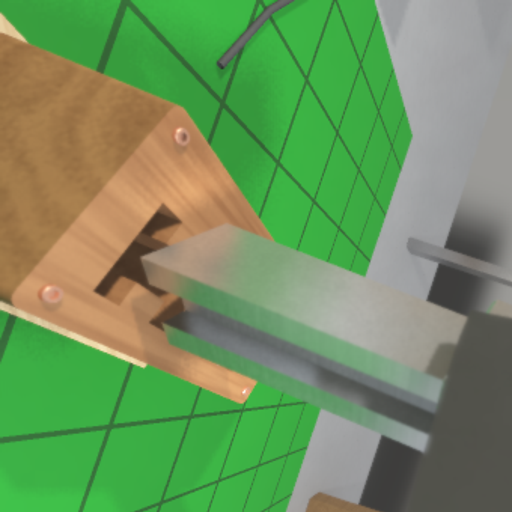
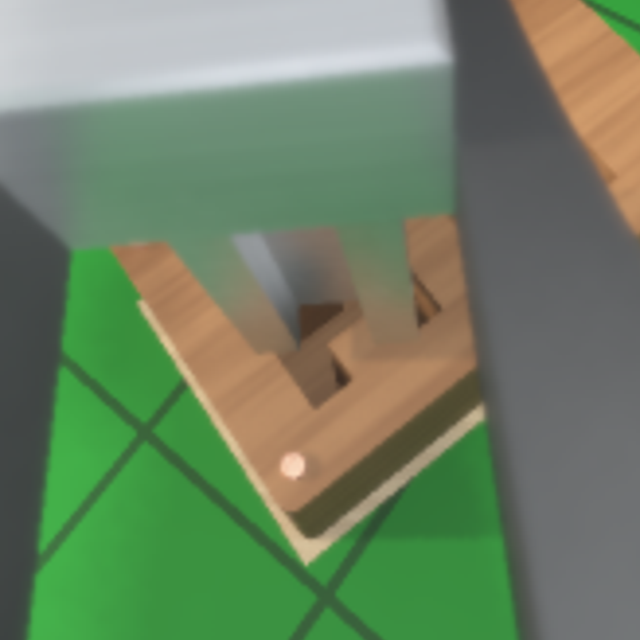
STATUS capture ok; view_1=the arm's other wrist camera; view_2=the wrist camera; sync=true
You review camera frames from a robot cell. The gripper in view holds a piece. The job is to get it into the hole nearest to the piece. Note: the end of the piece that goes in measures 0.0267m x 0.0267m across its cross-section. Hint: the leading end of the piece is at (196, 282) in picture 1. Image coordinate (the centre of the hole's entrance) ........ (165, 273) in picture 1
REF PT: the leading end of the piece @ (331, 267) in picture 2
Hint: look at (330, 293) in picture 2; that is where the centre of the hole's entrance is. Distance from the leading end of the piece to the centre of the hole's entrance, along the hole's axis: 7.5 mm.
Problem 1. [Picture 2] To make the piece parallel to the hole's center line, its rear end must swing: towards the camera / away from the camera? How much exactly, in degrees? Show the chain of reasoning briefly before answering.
If it were straight, the piece would be seen about 17° from end-on
It's seen about 16° from end-on
Its rear end leans 17 - 16 = 1° towards the camera, so its tip points away from the camera
Answer: 1 degree away
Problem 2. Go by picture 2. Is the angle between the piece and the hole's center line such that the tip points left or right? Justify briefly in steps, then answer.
Tip at (331, 267)
50 mm back along its center line: (291, 163)
If it were straight, that would be at (310, 150)
The difference has a component of 21.0 px left
At about 7.68 px/mm, that's 21.0 / 7.68 = 2.7 mm
Its rear end leans asin(2.7 / 50) = 3° that way, so its tip points right
Answer: Right
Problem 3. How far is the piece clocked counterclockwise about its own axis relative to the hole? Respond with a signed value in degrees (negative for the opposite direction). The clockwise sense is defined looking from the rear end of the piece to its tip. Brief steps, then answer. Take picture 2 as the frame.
Across its tip, its midline runs from (256, 274) to (407, 260)
Matched to the hole, that would run from (270, 314) to (390, 221)
So it's rolled about 33° clockwise
Answer: -33
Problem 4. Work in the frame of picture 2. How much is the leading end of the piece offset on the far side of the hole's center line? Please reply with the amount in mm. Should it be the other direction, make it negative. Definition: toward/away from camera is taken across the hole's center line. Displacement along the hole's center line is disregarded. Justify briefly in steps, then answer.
Picture 2: tip at (331, 267), hole at (330, 293)
Picture 1: tip at (196, 282), hole at (165, 273)
Let g be the gap along the axis, d the offset away from picture 2's camera, and s the offset to the right in picture 2
s ≈ 0.9 mm
In picture 2 it looks 4.2 mm out along the axis: 0.28 g + 0.96 d - 0.01 s = 4.2
In picture 1 it looks 7.1 mm out along the axis: 0.77 g + 0.4 d + 0.5 s = 7.1
Solving: g = 7.5 mm, d = 2.2 mm
Answer: 2.2
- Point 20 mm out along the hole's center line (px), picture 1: (230, 300)
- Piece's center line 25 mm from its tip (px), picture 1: (274, 313)
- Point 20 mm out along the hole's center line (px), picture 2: (324, 257)
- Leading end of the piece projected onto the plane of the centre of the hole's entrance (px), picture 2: (333, 280)
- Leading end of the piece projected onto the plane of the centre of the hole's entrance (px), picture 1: (172, 271)
